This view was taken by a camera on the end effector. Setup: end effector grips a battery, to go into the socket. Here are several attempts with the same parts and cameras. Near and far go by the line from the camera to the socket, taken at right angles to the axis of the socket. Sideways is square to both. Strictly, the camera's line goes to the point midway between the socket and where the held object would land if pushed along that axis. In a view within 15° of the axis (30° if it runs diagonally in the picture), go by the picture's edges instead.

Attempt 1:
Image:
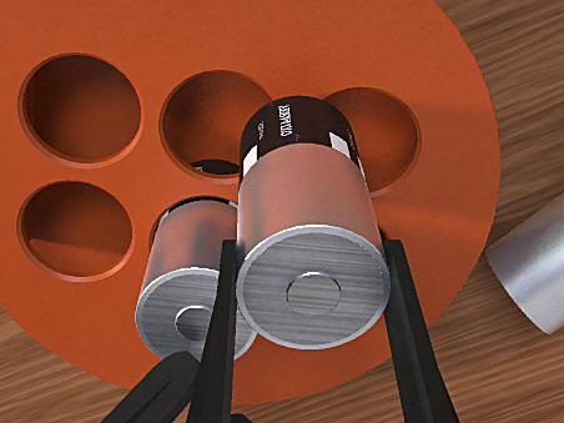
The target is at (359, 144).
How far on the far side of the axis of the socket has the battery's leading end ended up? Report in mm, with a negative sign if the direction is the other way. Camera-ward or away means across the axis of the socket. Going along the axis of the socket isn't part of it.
-4
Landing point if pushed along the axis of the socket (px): (297, 141)
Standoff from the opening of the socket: 3 mm

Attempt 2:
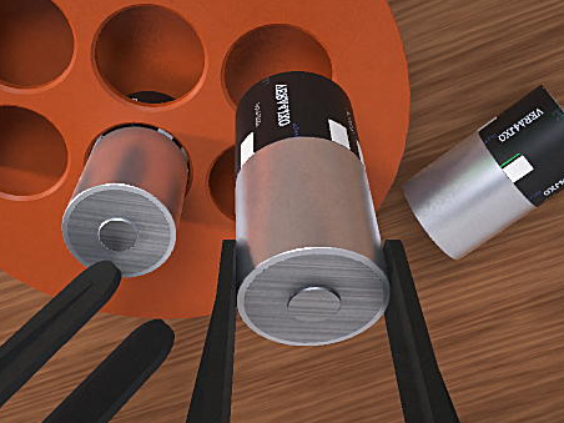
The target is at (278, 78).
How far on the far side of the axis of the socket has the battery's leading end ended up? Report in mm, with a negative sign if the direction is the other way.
0
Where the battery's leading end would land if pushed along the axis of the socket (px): (291, 78)
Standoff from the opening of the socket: 26 mm

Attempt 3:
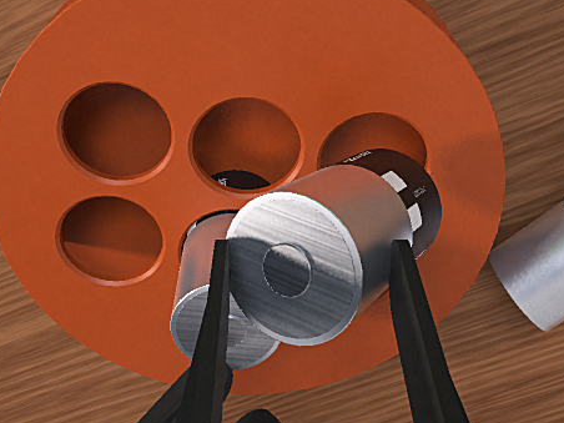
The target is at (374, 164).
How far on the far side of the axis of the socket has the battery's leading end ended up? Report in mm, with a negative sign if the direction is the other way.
0
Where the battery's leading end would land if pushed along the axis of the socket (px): (374, 163)
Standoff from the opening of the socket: 23 mm

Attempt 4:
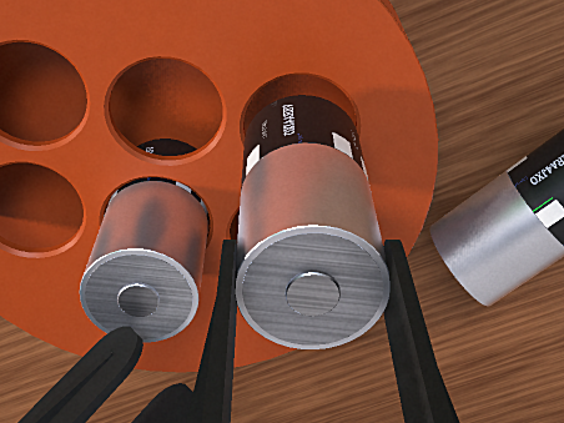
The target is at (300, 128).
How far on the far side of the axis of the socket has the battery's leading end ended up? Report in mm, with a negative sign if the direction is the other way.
0
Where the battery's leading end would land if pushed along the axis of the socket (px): (300, 128)
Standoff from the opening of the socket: 11 mm

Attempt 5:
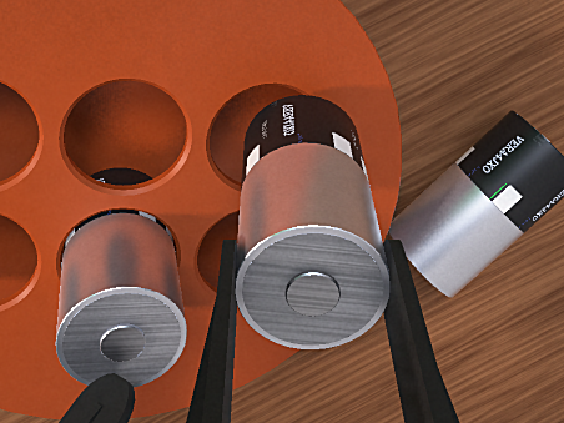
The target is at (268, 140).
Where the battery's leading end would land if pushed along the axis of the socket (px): (296, 136)
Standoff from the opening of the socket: 6 mm

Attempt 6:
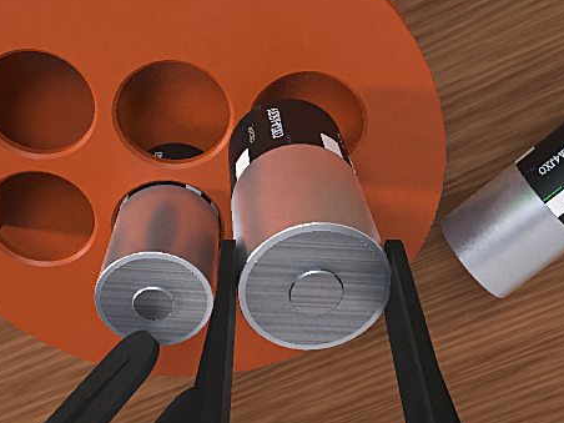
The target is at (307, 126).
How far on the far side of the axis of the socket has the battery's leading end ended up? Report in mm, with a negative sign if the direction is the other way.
1
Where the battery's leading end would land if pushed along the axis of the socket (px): (284, 130)
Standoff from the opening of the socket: 12 mm

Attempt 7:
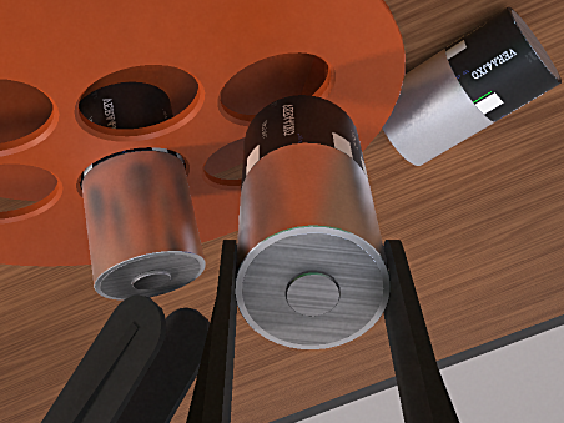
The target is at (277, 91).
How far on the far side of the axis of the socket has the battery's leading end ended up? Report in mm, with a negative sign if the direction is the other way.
3
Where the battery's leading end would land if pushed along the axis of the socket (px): (284, 95)
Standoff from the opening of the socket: 18 mm

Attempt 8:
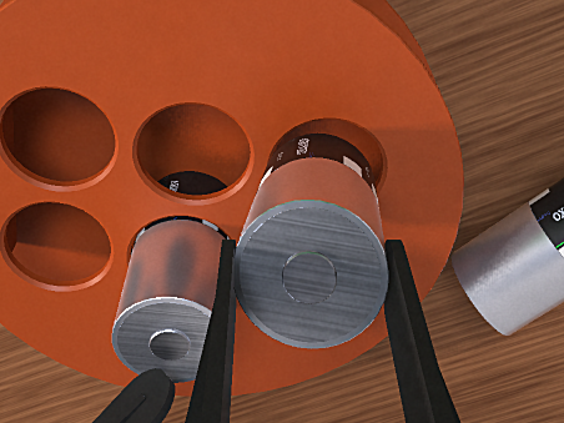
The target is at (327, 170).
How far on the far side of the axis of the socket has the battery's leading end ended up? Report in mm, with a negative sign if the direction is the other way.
0
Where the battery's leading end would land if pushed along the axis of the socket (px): (316, 171)
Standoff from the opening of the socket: 8 mm
